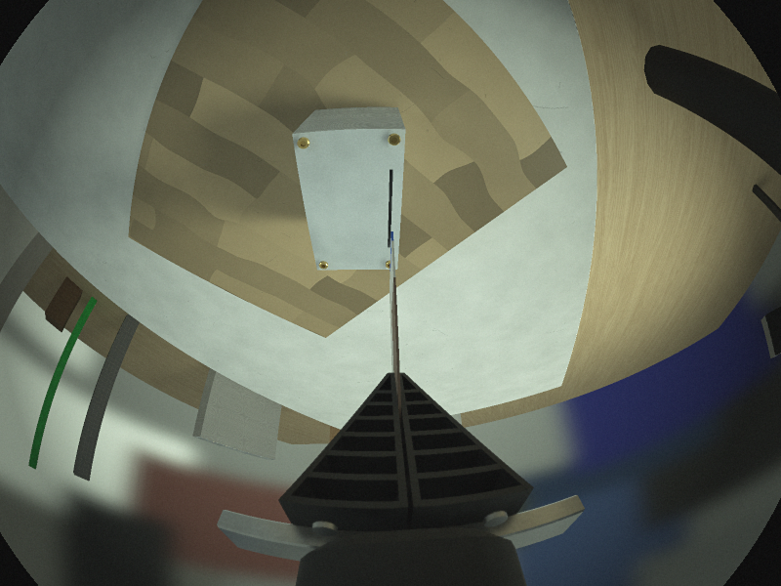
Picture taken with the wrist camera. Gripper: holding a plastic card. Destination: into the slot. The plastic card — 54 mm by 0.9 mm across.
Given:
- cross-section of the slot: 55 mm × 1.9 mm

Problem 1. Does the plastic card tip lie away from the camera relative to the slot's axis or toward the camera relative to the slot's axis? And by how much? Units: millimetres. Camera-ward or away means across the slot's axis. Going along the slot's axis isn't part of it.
away, 11.8 mm
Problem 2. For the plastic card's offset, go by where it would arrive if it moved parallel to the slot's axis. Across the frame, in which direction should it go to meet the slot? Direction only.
right
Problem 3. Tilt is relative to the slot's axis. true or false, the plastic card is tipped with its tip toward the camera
true
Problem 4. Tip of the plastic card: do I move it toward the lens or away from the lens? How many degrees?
Away from the lens, 11.4°
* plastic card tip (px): (391, 266)
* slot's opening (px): (390, 211)
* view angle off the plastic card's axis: 54.9 degrees
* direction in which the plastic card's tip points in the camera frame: [-0.02, -0.88, 0.48]
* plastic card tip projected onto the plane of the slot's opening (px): (389, 228)
